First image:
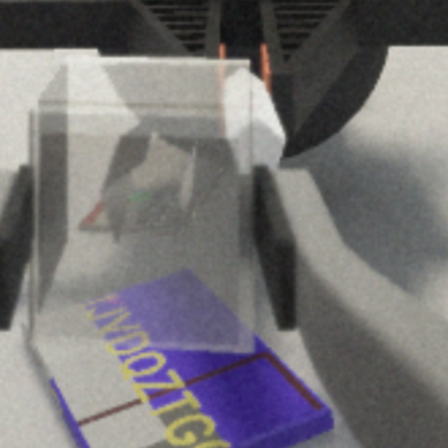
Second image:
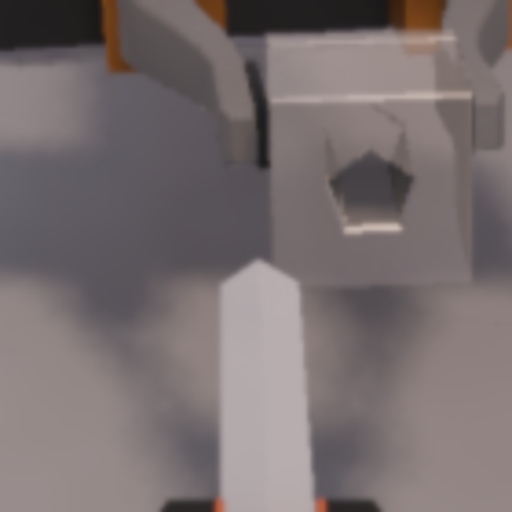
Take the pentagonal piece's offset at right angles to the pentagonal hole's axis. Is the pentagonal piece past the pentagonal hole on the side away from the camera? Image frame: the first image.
Yes
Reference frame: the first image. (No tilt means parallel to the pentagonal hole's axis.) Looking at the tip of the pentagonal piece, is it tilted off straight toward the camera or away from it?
Toward
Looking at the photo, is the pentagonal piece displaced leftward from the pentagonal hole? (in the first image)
No
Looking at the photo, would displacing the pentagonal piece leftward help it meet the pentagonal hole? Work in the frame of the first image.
Yes
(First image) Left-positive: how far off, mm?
-12.5 mm
